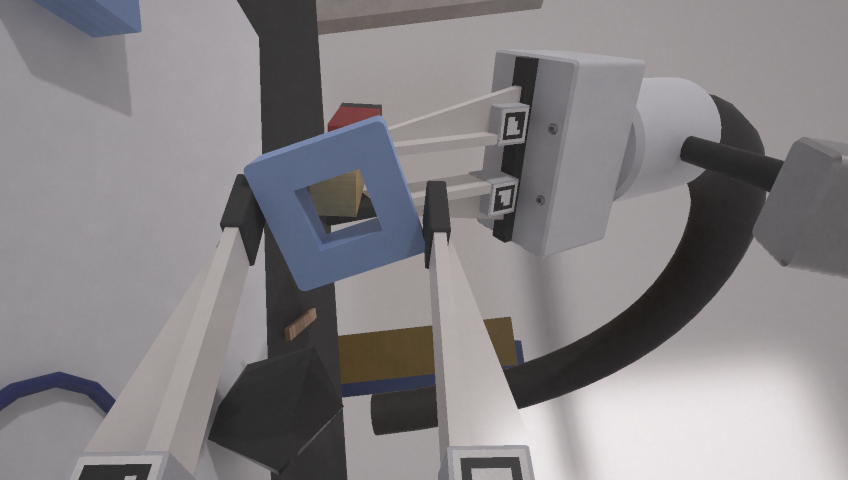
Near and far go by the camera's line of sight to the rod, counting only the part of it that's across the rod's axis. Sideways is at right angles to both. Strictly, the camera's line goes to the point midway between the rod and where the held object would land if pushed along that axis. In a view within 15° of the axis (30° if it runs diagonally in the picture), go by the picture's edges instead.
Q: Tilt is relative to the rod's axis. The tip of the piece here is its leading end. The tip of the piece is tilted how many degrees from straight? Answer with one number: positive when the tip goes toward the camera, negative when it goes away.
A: -5°
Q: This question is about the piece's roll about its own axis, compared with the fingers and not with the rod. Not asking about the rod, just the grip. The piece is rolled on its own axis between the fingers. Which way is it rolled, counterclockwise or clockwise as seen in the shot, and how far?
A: Counterclockwise, 21°
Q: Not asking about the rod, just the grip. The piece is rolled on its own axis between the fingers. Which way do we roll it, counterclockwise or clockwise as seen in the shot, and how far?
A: Clockwise, 21°
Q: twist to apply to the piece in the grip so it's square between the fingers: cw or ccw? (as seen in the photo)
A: cw
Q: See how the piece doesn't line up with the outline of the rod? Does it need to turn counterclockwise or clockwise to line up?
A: clockwise
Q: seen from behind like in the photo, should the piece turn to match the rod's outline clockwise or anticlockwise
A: clockwise
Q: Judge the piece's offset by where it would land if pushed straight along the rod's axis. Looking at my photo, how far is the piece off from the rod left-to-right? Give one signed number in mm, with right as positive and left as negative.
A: +4 mm
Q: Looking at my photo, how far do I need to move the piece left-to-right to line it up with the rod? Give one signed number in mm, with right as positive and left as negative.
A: -4 mm
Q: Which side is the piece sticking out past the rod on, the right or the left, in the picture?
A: right
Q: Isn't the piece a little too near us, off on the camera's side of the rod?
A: Yes
